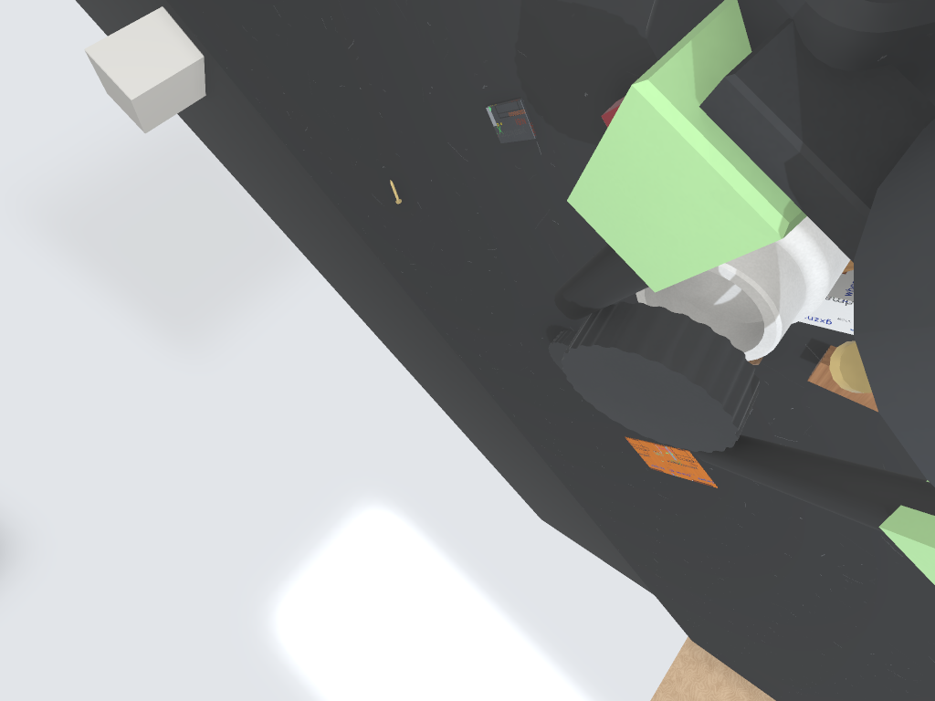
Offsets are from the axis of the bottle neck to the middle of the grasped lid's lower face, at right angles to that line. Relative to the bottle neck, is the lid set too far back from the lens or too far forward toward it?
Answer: Too far forward toward the lens, 1 mm.

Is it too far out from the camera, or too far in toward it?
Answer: Too far in toward the camera, 1 mm.

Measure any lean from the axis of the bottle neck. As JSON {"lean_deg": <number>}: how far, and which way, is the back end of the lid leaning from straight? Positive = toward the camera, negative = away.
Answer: {"lean_deg": -2}

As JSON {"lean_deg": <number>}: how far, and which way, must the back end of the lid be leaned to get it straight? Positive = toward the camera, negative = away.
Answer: {"lean_deg": 2}

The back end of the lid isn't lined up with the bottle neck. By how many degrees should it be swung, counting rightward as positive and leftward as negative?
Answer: -8°

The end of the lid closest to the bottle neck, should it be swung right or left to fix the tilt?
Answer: It should be swung right.

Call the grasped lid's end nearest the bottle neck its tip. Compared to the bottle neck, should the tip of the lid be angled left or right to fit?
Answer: Right.
